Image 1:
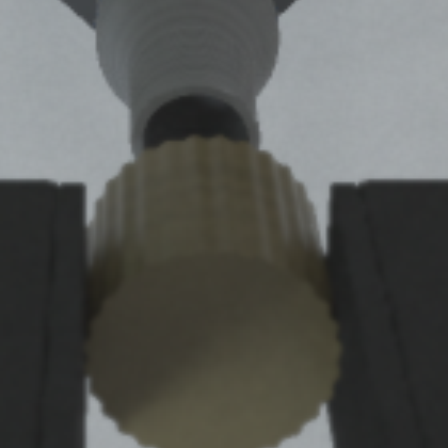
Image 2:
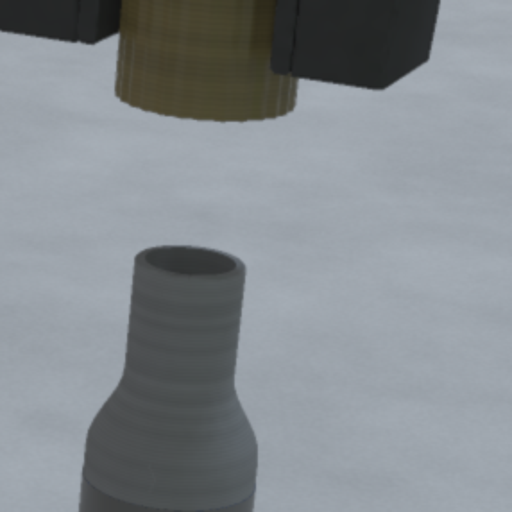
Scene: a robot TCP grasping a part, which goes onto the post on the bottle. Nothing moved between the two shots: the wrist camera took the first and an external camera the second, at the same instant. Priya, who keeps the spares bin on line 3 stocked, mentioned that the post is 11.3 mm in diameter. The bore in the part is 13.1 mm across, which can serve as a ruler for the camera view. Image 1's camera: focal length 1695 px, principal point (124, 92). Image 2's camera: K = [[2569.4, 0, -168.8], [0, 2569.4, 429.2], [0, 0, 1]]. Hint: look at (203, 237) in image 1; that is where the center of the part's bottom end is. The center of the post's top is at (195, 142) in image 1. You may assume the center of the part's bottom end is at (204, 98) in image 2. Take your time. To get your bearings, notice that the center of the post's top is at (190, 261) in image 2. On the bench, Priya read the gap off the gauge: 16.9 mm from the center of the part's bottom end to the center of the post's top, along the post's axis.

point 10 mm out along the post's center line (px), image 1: (200, 200)
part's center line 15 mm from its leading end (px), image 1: (212, 350)
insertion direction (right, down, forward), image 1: [0.00, -0.45, 0.89]
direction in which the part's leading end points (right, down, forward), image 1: [0.00, -0.45, 0.89]
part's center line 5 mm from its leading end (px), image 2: (209, 48)
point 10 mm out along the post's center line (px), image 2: (200, 165)
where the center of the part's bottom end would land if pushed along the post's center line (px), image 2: (188, 263)
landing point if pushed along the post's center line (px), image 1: (195, 133)
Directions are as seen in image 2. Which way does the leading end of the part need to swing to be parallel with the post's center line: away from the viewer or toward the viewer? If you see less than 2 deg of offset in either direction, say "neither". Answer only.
neither
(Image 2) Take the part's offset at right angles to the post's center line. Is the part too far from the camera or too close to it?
Too close to the camera, by 0.8 mm.
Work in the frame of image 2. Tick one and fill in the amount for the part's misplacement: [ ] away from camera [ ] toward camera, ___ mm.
Toward camera, 0.8 mm
